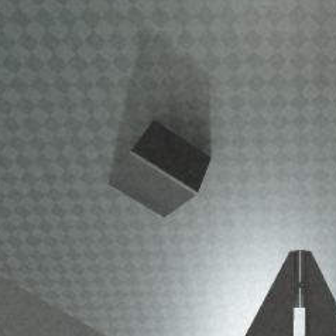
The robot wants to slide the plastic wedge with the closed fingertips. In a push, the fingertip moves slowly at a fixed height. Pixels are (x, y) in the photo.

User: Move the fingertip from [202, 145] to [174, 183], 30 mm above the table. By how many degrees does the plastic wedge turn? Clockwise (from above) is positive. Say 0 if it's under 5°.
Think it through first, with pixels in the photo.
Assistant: In the photo, it goes mostly down.
The center of mass is at [160, 172]. Projected to the push's height, it's at [153, 184].
The push's line passes right of the center of mass.
Pushing down, right of the center of mass, turns it clockwise.
Answer: 14
